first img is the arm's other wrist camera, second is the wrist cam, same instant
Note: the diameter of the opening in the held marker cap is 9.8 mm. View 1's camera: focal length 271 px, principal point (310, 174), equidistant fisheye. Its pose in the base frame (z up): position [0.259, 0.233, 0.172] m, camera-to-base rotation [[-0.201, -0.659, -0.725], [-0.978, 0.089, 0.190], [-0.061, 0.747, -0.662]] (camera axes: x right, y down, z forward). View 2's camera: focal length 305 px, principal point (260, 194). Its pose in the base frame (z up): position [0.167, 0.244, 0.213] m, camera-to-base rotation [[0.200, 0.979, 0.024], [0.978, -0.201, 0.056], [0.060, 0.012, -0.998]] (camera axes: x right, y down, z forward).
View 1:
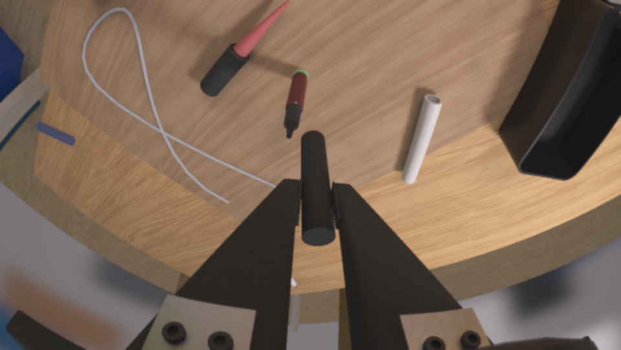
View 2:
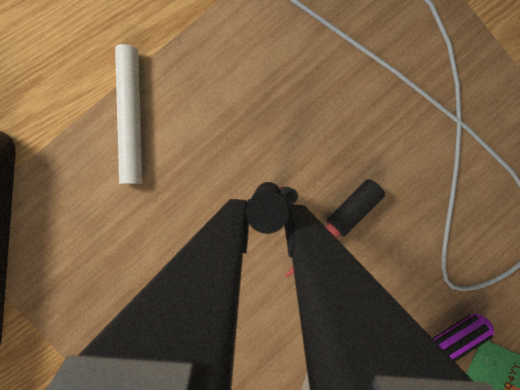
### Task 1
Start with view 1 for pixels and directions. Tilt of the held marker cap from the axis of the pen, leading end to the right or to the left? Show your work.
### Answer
Leading end at (312, 139)
50 mm back along its center line: (317, 220)
If it were straight, that would be at (305, 225)
The difference has a component of 10.5 px to the right
At about 2.61 px/mm, that's 10.5 / 2.61 = 4.0 mm
Its tail end leans asin(4.0 / 50) = 5° that way, so its leading end points to the left
Final answer: left
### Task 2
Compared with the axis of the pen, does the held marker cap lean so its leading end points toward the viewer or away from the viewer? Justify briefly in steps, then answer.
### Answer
If it were straight, the held marker cap would be seen about 41° from end-on
It's seen about 37° from end-on
Its tail end leans 41 - 37 = 4° toward the viewer, so its leading end points away from the viewer
Final answer: away
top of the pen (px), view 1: (288, 136)
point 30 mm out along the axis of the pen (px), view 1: (281, 181)
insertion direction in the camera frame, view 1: [0.06, -0.75, 0.66]
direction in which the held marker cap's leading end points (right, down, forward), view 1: [-0.03, -0.69, 0.72]
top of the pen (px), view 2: (293, 196)
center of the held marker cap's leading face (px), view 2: (268, 194)
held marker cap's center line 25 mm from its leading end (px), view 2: (267, 200)
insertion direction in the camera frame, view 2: [-0.06, -0.01, 1.00]
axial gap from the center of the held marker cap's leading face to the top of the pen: 0.9 mm
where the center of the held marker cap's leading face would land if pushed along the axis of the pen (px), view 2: (268, 194)
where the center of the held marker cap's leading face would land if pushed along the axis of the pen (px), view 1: (312, 138)
